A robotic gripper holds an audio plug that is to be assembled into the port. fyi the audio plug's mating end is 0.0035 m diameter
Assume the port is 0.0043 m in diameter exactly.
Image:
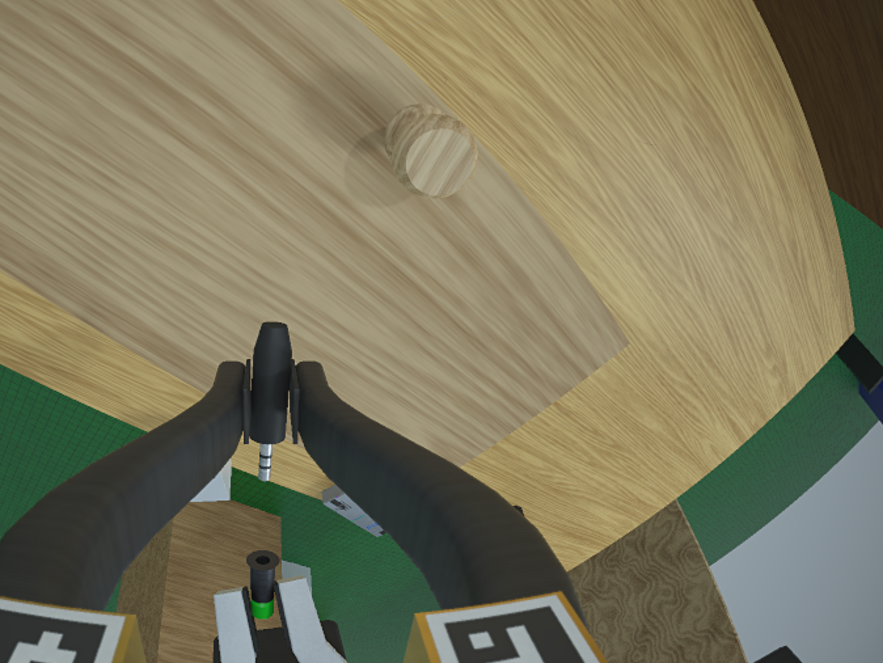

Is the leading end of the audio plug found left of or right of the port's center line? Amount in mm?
right, 0.1 mm

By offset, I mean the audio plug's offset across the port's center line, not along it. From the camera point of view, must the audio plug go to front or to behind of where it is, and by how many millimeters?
To front, 6.7 mm

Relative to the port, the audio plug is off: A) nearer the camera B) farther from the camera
B

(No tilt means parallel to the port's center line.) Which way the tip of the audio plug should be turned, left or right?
It should be turned to the right.
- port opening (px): x=262, y=560
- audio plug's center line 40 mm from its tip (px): x=273, y=346
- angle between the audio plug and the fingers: 89°
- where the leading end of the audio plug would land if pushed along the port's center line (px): x=263, y=546
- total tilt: 3°
